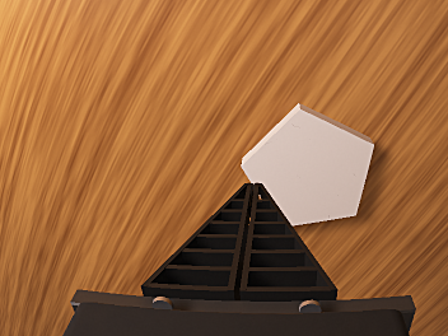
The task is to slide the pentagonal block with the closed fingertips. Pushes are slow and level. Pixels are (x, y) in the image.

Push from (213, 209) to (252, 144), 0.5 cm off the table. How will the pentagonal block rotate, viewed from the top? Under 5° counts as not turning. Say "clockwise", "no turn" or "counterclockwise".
clockwise
